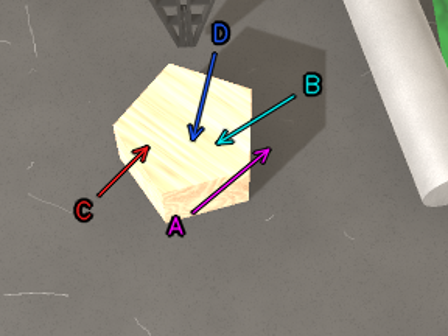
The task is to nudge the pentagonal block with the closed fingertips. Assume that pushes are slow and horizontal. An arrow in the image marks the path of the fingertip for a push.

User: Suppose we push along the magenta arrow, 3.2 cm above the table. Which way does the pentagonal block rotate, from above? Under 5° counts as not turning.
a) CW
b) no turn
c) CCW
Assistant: c
